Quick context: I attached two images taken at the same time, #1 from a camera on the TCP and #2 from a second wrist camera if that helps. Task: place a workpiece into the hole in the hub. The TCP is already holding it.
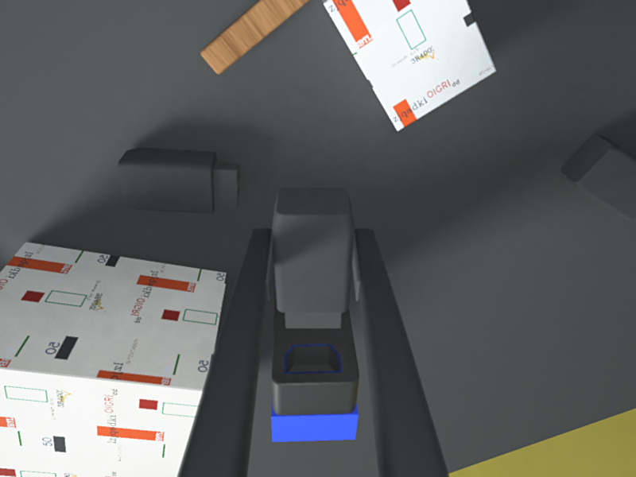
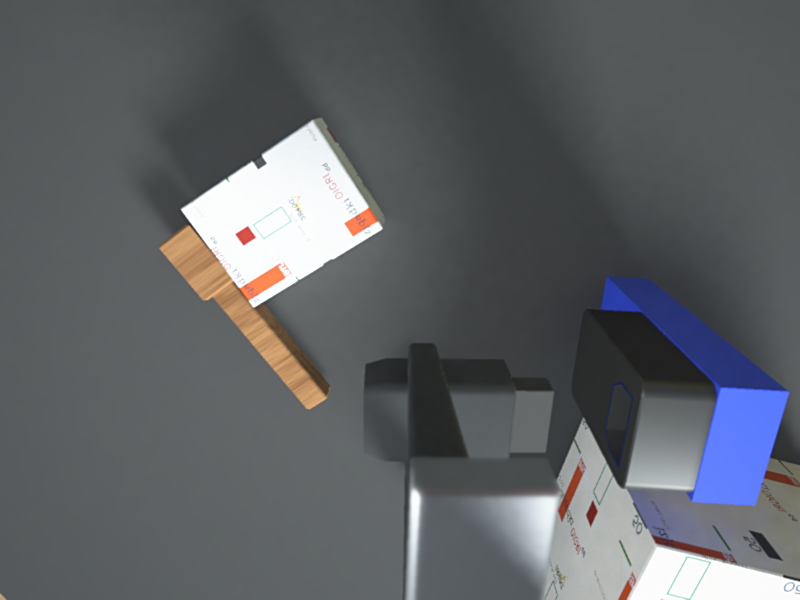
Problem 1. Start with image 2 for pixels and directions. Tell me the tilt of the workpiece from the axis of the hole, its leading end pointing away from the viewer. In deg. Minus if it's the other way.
+2

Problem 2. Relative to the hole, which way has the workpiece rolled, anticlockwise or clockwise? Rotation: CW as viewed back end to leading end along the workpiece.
Clockwise

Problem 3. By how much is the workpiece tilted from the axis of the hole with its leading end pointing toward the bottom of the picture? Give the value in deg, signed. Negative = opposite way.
-3

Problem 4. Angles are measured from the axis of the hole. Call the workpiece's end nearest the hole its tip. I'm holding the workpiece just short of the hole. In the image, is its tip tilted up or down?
Up

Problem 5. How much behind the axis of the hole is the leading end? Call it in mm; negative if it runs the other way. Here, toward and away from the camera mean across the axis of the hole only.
+3

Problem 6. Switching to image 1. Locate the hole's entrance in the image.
(312, 358)

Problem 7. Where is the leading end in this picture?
(313, 316)

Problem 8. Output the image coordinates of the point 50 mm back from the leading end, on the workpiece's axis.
(313, 204)

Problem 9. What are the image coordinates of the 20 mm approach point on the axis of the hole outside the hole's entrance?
(313, 321)

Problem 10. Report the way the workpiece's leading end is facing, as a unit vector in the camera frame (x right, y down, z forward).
[0.00, 0.81, 0.59]

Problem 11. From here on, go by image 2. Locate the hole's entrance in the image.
(617, 419)

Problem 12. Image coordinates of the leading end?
(544, 410)

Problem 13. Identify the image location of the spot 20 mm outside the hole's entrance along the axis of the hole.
(545, 415)

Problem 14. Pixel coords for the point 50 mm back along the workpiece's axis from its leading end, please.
(369, 408)

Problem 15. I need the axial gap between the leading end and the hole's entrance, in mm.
20 mm

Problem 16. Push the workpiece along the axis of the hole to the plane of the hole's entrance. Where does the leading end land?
(613, 414)

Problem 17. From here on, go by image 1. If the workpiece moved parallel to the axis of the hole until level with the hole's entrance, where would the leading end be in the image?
(311, 352)

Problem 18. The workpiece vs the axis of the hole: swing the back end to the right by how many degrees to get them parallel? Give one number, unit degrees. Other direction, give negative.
+1
